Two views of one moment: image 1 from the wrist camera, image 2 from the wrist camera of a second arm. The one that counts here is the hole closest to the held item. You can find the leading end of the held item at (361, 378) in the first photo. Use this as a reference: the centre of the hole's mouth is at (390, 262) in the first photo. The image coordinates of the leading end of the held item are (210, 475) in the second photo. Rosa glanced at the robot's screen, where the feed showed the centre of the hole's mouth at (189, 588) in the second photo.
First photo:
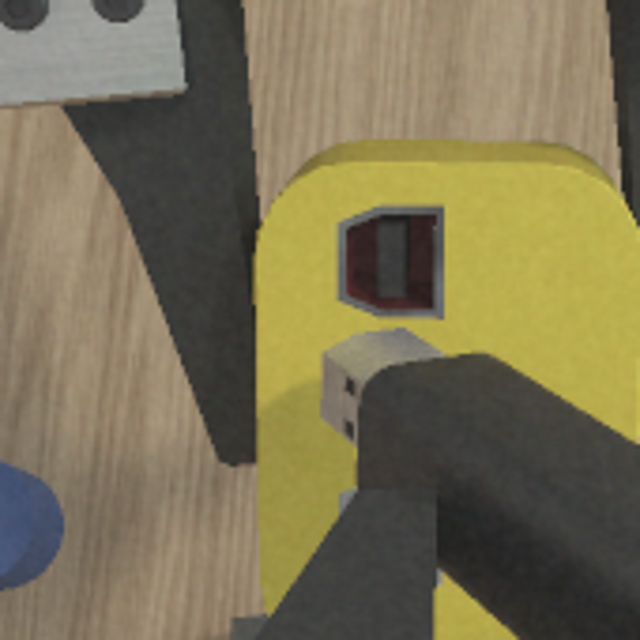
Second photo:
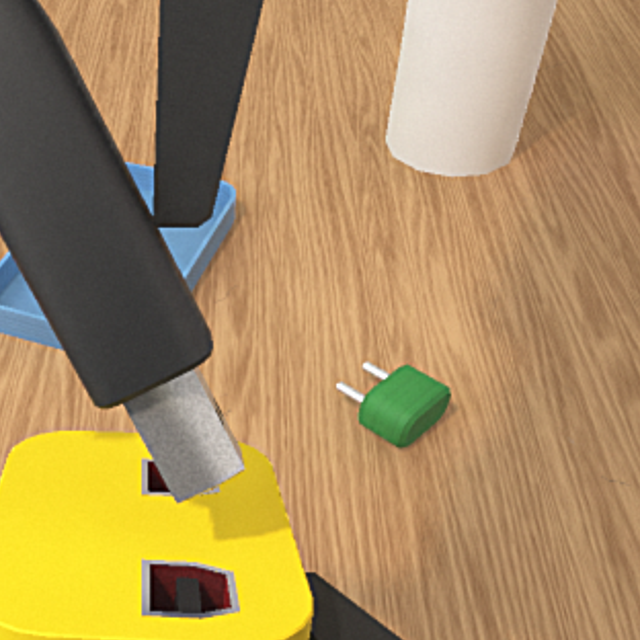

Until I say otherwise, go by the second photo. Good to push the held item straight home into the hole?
Not yet. Swing the held item's rear end 30° right and 3° towards the camera, pivoting on its leading end. Move the held item 1.2 mm left and 8.1 mm towards the camera. Then slide it straight in.
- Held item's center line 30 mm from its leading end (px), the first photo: (556, 522)
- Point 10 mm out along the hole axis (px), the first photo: (384, 286)
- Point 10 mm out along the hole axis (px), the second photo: (195, 497)
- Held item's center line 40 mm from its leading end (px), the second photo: (15, 107)
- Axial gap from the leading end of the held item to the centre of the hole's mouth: 8.4 mm
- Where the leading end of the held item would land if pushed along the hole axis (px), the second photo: (204, 547)
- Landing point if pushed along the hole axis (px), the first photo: (367, 352)
